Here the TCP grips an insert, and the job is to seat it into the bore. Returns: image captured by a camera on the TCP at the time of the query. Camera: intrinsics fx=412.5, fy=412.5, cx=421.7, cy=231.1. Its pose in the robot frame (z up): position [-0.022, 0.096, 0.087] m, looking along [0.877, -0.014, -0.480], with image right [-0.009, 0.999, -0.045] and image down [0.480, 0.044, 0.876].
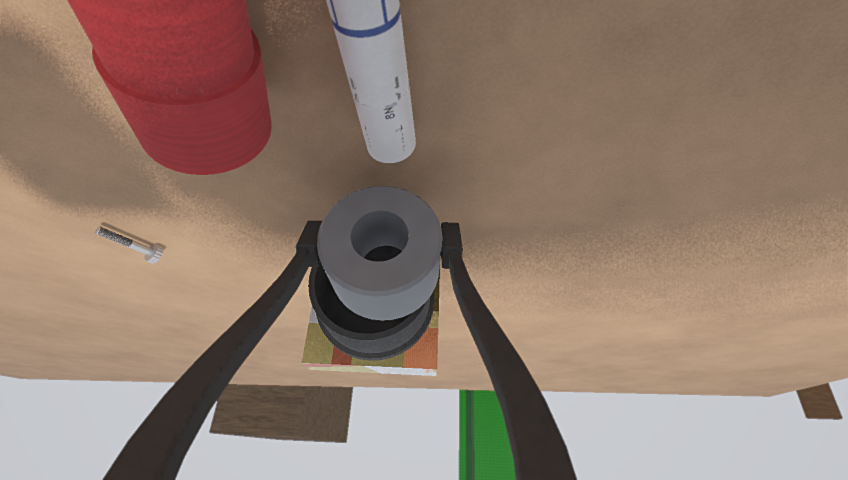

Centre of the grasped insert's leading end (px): (385, 267)
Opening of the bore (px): (370, 278)
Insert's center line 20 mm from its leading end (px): (380, 241)
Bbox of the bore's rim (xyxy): [314, 230, 424, 333]
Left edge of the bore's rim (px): (314, 291)
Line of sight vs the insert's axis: 24.1°
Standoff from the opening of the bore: 13.3 mm
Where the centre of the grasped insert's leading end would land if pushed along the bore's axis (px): (387, 281)
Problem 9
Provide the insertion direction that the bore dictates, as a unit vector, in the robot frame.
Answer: [1.00, 0.00, 0.00]
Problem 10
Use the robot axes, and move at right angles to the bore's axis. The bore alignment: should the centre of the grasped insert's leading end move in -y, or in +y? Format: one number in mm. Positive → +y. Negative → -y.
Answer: -6.9
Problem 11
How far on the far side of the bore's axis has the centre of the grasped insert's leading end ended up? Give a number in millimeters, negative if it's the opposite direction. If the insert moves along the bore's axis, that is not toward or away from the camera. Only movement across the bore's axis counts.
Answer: -2.8
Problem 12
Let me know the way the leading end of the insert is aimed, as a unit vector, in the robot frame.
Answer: [1.00, 0.00, 0.00]
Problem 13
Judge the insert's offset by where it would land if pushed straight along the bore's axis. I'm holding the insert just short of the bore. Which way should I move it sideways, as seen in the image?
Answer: Left.
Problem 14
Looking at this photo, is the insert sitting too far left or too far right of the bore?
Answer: It's sitting too far right.
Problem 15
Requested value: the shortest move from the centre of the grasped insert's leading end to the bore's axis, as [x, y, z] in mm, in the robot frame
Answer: [0.0, -6.9, -0.8]
